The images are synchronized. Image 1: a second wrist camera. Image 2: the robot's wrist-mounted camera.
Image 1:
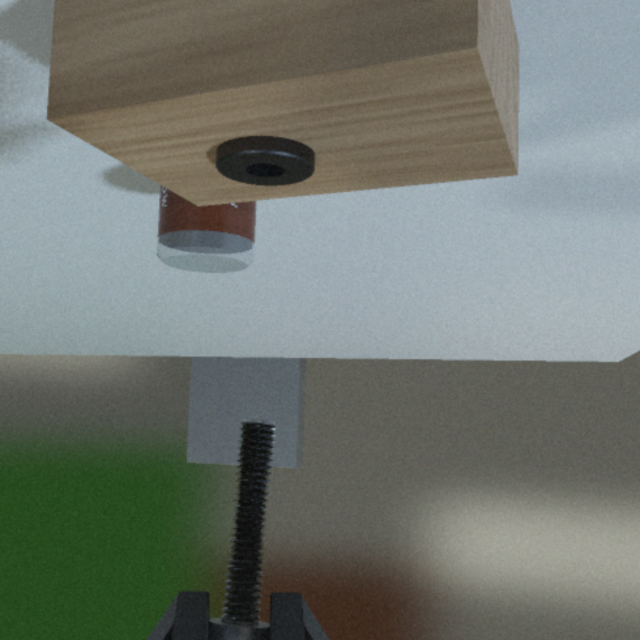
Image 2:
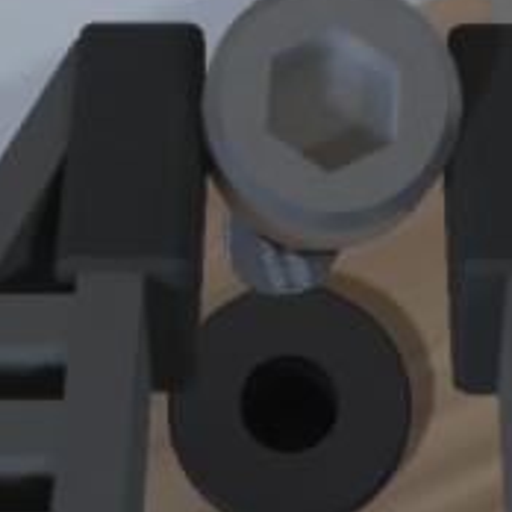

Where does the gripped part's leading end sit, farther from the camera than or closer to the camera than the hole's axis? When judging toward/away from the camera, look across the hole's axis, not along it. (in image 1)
farther
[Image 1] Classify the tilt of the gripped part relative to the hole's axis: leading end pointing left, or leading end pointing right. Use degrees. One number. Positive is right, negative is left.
3
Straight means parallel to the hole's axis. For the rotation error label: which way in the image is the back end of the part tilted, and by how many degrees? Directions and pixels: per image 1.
Left, 3°
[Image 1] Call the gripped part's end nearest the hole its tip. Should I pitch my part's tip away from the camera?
No.
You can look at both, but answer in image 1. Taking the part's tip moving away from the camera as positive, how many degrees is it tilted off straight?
7°
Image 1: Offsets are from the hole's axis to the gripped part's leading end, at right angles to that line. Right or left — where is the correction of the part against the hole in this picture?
Left
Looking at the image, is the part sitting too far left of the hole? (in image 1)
No
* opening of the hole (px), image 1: (265, 170)
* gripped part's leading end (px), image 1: (259, 421)
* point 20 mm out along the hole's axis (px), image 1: (261, 261)
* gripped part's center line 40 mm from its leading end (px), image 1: (240, 620)
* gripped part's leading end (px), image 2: (279, 238)
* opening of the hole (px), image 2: (289, 403)
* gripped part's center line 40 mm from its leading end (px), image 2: (321, 130)
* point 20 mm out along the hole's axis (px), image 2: (290, 355)
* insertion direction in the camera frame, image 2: [-0.01, 0.34, 0.94]
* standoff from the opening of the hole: 54 mm
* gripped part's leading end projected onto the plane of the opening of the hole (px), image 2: (279, 396)
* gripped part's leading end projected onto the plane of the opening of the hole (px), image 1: (269, 171)
